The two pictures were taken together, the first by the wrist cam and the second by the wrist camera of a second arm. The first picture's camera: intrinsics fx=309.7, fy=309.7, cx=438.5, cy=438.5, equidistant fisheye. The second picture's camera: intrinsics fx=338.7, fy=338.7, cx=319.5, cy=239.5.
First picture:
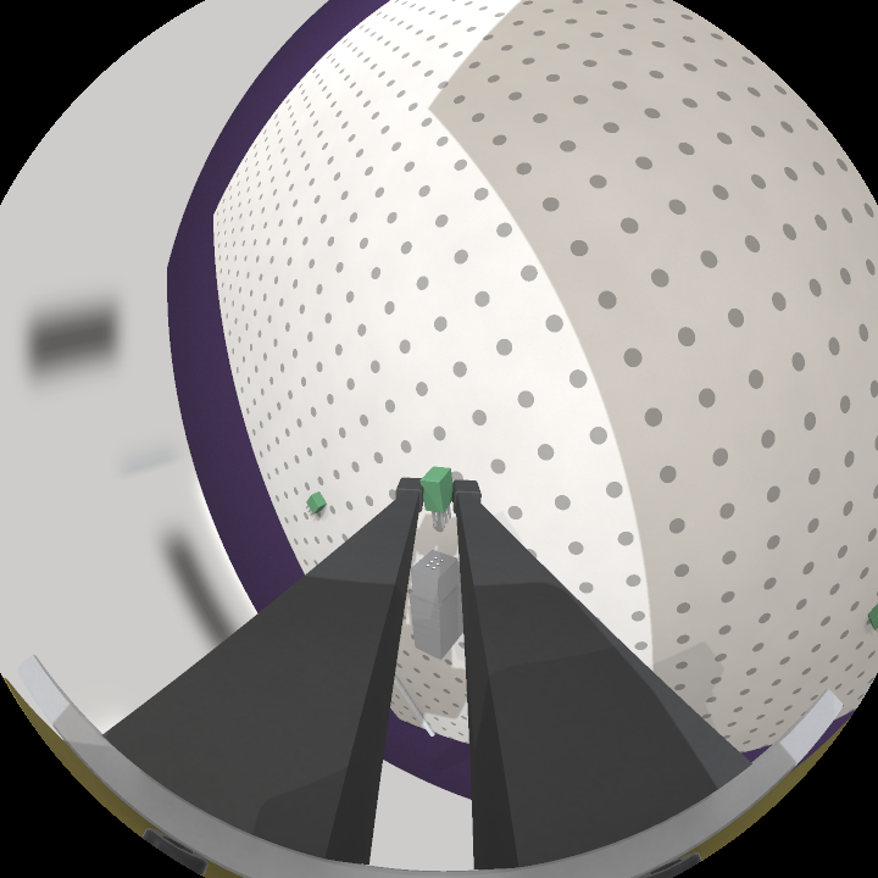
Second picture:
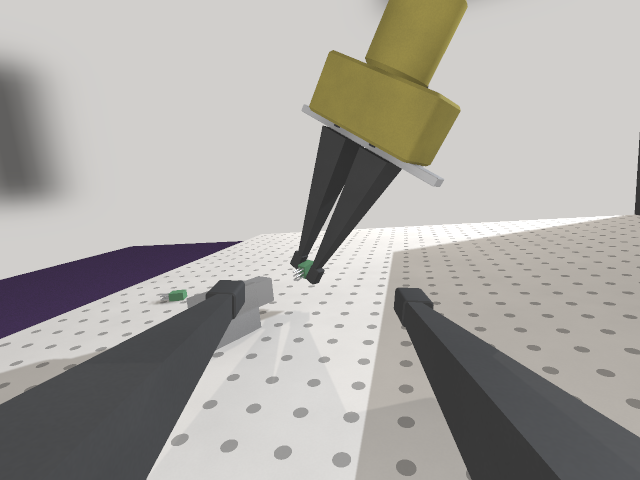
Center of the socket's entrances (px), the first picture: [434, 563]
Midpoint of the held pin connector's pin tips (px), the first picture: [442, 521]
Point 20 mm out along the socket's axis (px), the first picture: [433, 528]
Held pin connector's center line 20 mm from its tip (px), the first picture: [436, 481]
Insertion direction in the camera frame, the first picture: [0.02, 0.97, 0.25]
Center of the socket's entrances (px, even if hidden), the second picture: [266, 288]
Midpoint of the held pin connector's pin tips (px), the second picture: [295, 276]
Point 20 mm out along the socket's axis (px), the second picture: [283, 281]
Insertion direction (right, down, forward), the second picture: [-0.62, 0.18, -0.76]
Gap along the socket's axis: 27.2 mm
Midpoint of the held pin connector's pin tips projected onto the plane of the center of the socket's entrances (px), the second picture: [271, 285]
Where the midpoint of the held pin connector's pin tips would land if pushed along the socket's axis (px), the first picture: [443, 571]
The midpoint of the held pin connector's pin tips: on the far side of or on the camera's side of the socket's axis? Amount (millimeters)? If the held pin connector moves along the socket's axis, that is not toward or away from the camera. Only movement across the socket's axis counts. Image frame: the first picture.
Camera's side, 6.4 mm
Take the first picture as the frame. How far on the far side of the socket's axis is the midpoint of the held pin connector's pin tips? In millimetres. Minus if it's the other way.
-6.4
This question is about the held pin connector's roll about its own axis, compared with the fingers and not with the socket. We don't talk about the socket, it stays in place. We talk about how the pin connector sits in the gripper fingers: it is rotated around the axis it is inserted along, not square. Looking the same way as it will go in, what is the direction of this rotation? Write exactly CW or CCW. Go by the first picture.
CW
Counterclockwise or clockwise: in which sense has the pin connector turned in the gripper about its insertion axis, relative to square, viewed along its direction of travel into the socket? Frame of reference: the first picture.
Clockwise
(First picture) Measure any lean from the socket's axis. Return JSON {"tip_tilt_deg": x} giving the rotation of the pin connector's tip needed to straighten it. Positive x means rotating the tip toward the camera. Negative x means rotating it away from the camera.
{"tip_tilt_deg": 6}
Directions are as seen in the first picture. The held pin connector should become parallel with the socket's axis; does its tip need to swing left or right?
Left
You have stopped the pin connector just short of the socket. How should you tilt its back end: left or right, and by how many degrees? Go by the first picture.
Right, 6°
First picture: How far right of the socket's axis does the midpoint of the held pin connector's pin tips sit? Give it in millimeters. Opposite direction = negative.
4.2
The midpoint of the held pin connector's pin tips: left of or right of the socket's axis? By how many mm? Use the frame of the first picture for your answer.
Right, 4.2 mm
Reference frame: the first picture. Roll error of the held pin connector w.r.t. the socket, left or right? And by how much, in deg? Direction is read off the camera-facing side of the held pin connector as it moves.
Can't tell exactly from this view: probably between 13° left and 15° right. I'd look again from closer, or from another side.
